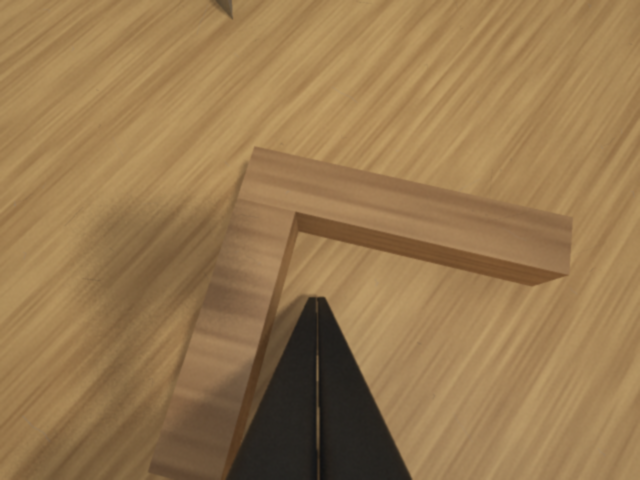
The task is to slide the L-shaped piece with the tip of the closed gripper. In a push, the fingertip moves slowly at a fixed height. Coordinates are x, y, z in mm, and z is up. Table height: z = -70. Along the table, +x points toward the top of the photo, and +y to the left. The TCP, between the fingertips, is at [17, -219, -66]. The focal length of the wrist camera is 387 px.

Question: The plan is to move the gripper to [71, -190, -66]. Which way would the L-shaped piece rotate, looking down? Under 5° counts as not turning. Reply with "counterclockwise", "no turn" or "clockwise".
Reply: clockwise

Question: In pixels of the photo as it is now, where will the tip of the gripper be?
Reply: [238, 161]

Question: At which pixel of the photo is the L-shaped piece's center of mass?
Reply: [331, 265]
